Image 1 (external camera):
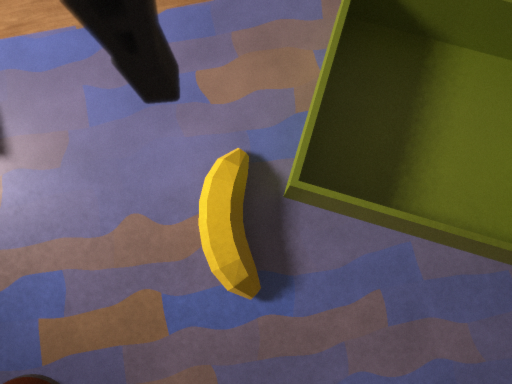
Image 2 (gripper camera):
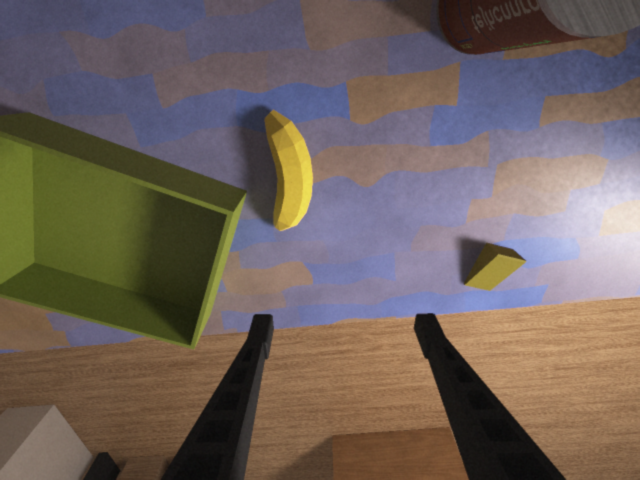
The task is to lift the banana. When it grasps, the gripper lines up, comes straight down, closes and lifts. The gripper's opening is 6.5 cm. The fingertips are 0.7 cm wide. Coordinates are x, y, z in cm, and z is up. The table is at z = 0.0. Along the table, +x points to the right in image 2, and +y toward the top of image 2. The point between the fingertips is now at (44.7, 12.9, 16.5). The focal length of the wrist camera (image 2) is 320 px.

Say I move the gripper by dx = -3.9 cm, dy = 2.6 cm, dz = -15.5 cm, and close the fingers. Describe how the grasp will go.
It's held firmly, and lifts cleanly.

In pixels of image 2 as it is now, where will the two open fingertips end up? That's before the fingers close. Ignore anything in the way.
(250, 175) and (326, 175)

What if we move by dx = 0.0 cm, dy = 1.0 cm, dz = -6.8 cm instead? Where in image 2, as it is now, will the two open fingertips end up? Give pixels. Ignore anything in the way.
(286, 237) and (388, 236)

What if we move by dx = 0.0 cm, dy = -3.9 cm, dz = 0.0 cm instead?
(278, 380) and (404, 379)
